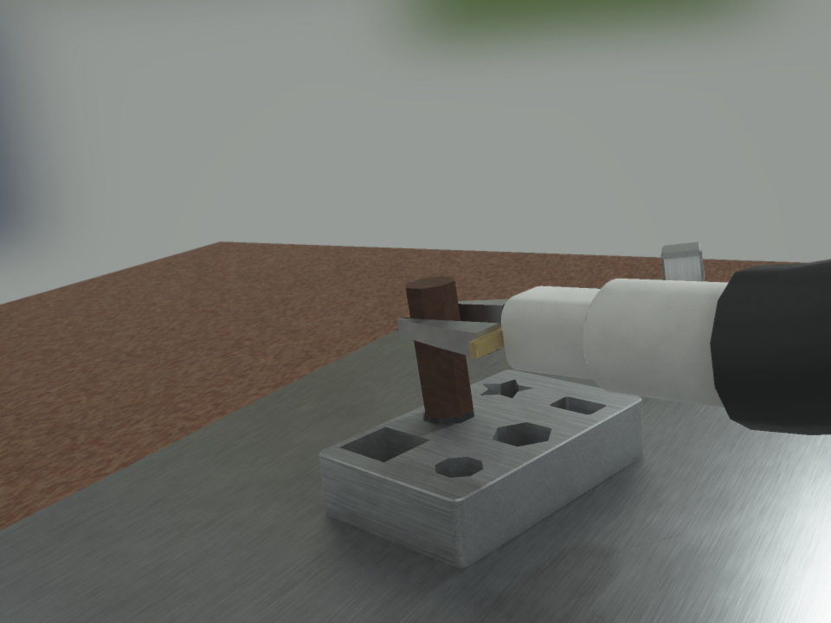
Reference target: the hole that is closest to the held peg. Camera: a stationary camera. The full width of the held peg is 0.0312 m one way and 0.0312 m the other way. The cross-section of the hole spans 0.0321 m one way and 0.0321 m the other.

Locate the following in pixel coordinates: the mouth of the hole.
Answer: (448, 414)
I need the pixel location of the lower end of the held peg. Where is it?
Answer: (449, 409)
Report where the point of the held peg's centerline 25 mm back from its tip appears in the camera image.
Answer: (443, 373)
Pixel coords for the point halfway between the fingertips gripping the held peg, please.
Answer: (420, 318)
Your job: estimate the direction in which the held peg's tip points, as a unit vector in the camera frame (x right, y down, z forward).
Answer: [0.15, 0.96, 0.23]
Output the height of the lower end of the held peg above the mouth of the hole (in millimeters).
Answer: 3.2
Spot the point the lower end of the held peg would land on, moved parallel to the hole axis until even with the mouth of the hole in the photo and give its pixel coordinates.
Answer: (449, 414)
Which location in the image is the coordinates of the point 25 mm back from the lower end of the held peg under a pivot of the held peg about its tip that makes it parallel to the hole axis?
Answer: (446, 373)
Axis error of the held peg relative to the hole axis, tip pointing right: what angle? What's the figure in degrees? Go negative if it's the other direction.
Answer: 4
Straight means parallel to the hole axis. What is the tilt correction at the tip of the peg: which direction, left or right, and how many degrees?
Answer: Left, 4°
